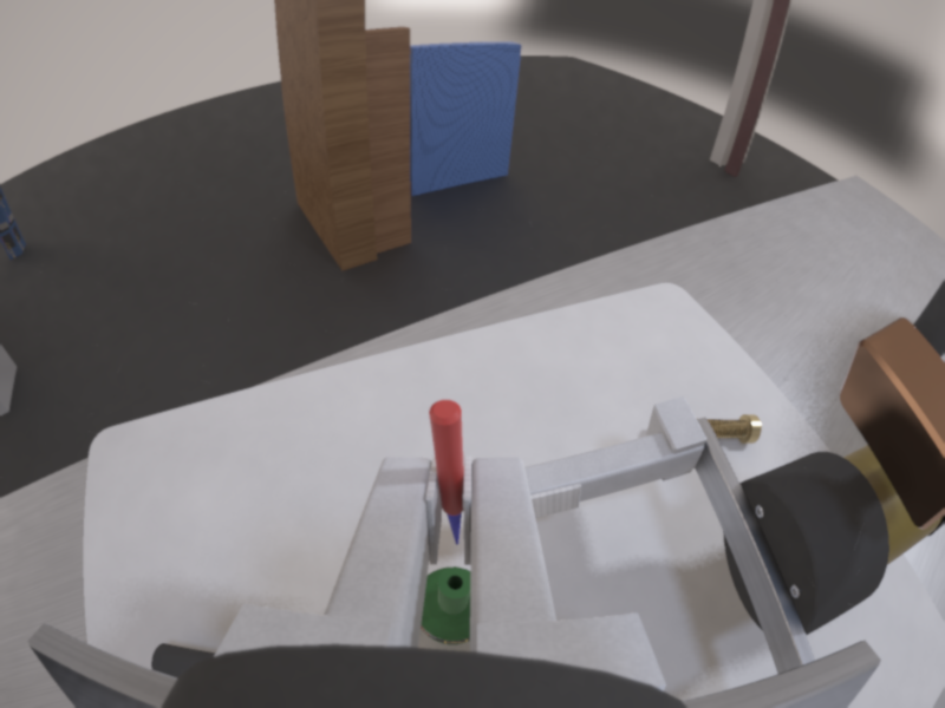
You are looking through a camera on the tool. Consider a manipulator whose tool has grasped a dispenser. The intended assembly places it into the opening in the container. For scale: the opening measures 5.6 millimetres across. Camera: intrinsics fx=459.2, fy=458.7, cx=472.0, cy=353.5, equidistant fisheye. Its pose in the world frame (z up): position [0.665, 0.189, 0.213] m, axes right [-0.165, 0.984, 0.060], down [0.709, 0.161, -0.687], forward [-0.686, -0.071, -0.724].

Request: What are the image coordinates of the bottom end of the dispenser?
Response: (457, 543)
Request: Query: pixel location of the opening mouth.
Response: (455, 582)
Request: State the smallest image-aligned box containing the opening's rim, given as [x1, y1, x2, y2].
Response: [447, 575, 463, 589]
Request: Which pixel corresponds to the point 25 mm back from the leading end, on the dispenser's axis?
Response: (454, 512)
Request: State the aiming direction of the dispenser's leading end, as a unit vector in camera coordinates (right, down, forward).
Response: [0.01, 0.70, 0.71]
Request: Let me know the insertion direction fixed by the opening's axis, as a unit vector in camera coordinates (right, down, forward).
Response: [-0.06, 0.69, 0.72]
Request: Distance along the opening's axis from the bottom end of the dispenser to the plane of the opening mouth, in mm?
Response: Unclear from nearly end-on: roughly 5 to 23 mm. A side view would help.
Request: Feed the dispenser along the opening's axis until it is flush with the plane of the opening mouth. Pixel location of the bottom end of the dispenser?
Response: (456, 555)
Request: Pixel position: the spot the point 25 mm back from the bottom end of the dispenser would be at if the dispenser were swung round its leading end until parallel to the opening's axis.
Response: (459, 514)
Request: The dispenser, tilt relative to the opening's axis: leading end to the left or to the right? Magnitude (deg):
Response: Right, 4 degrees
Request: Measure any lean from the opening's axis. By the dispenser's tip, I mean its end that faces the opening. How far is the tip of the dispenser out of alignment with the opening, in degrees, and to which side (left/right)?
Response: 4 degrees, right
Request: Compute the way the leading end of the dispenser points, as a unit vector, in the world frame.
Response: [0.01, 0.07, -1.00]
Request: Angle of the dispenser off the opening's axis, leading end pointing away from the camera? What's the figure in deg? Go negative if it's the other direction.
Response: -1
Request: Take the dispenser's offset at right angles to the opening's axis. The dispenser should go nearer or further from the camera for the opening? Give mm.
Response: Nearer, 10 mm.
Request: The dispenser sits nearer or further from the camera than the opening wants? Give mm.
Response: Further, 10 mm.
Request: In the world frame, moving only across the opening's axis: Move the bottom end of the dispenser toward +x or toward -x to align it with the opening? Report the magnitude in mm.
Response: +x, 10 mm
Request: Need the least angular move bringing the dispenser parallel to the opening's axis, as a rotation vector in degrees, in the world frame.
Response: [-4, 1, 0]
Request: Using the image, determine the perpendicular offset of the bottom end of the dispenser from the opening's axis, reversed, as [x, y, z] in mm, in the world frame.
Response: [10.2, 1.6, 0.0]
